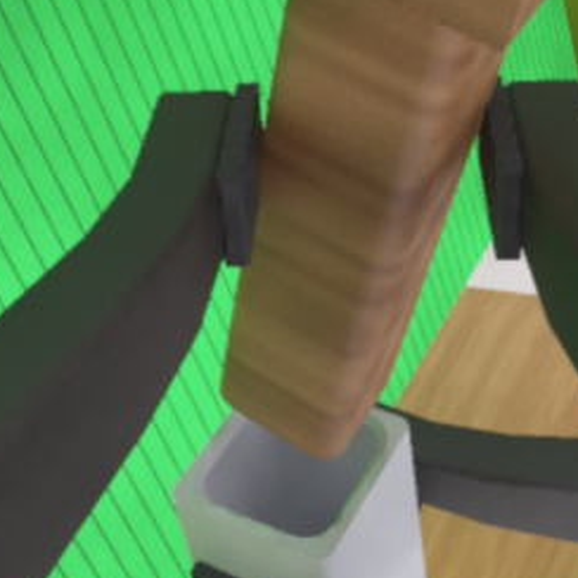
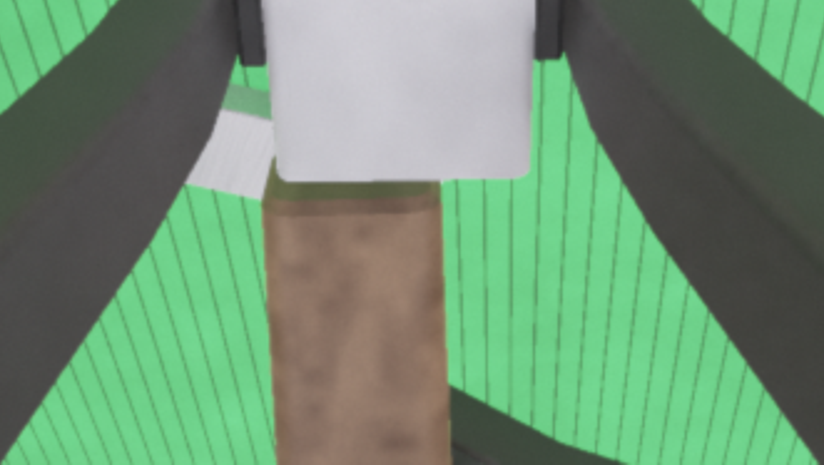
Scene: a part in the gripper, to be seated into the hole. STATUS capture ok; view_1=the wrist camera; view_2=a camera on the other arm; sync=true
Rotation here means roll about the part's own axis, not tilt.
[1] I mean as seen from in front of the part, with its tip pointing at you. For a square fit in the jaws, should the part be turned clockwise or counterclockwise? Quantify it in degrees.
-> Clockwise, 29°
